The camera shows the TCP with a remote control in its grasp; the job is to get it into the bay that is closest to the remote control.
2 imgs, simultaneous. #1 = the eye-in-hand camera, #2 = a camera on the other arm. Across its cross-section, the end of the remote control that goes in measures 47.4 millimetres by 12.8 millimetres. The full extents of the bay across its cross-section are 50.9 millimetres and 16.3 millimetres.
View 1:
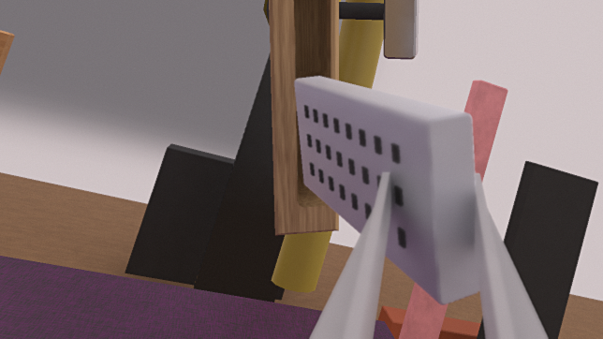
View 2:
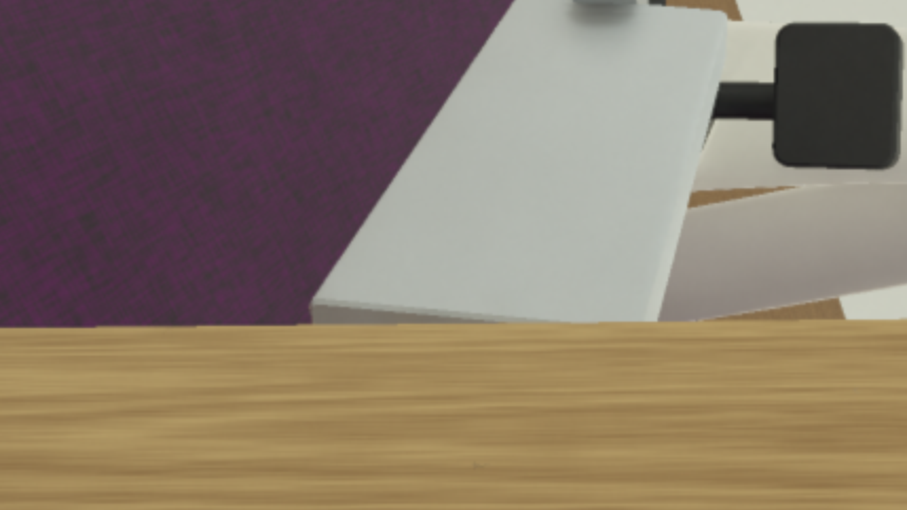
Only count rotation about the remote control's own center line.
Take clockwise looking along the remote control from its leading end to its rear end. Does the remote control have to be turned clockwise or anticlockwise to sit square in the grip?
anticlockwise
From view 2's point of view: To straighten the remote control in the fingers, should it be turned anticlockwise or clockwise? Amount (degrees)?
anticlockwise, 5°
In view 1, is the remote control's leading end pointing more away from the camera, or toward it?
away
